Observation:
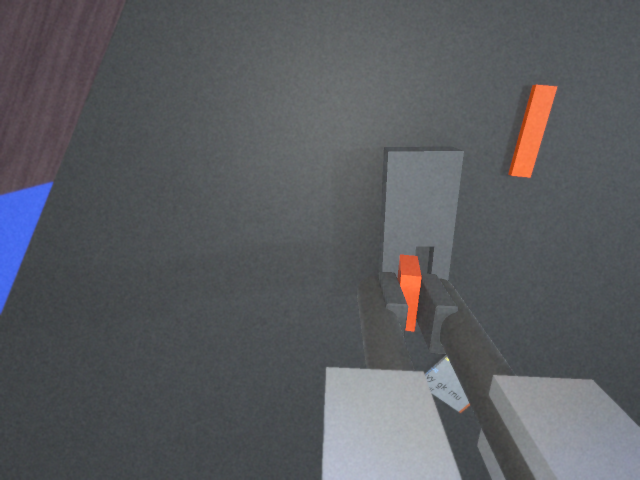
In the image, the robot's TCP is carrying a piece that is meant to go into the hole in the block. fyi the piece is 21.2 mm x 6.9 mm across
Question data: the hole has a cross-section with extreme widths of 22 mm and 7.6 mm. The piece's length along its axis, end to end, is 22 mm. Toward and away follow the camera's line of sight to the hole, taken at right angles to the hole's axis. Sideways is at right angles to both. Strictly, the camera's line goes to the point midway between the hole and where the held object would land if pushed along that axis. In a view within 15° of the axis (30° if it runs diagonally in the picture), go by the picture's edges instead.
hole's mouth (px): [422, 269]
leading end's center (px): [405, 279]
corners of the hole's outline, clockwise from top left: [416, 246], [434, 246], [429, 292], [412, 292]
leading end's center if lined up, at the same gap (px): [428, 281]
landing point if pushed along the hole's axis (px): [401, 268]
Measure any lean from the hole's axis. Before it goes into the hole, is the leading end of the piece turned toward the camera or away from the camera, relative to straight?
away
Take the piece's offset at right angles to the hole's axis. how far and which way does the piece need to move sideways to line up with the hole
8.1 mm right
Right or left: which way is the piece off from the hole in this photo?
It's off to the left.
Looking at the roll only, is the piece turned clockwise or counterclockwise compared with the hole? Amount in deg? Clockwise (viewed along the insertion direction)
clockwise, 2°
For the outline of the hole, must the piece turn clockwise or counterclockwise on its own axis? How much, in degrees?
counterclockwise, 2°
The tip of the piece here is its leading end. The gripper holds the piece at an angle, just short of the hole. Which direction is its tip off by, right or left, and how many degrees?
Right, 5 degrees
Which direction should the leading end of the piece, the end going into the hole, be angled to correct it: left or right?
left
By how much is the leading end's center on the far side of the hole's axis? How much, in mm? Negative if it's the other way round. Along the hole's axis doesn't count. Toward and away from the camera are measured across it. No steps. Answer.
-4.3
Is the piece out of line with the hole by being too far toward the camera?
Yes
